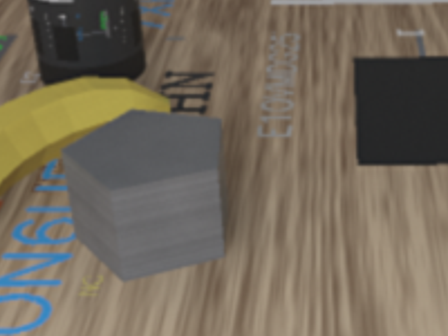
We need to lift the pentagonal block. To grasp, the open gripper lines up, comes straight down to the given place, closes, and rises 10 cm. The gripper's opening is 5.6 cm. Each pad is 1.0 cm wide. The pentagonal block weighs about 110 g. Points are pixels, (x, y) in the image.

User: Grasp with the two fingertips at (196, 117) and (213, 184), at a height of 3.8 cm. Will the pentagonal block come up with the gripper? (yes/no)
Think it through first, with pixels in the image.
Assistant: Way in: clear.
The fingers overlap it by 0.4 cm from their tips.
Width at the pads: 4.8 cm
Once gripped, the pads press on it about 20° from head-on.
Weight: about 110 g
Center of mass: (154, 189), 2.2 cm horizontally from the middle of where it's gripped
The pads can hold that.
Answer: yes
